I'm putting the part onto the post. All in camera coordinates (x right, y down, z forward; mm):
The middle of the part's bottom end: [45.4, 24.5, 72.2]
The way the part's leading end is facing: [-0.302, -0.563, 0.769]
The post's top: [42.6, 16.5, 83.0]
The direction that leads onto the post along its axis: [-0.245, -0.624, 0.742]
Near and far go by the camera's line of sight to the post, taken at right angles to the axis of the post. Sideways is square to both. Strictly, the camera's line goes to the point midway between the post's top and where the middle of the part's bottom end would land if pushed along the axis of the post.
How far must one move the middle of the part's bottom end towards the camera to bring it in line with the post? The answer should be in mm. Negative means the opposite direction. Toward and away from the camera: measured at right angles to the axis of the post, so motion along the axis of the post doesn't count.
-1.0

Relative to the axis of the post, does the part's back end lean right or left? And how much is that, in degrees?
5° right

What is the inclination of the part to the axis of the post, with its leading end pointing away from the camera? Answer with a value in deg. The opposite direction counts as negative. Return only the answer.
1
